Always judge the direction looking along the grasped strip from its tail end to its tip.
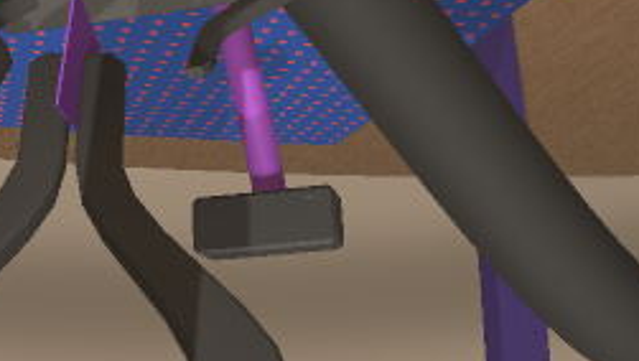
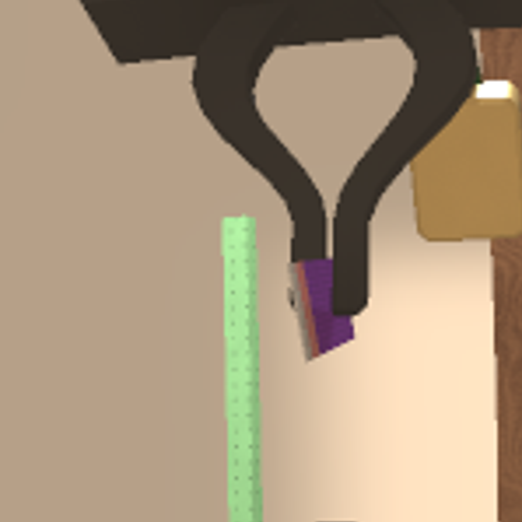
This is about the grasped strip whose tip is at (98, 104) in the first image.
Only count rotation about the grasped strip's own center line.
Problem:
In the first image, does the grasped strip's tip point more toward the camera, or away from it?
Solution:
Away
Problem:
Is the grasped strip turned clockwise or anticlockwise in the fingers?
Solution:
Clockwise
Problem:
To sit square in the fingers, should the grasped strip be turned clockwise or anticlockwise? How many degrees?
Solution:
Anticlockwise, 7°
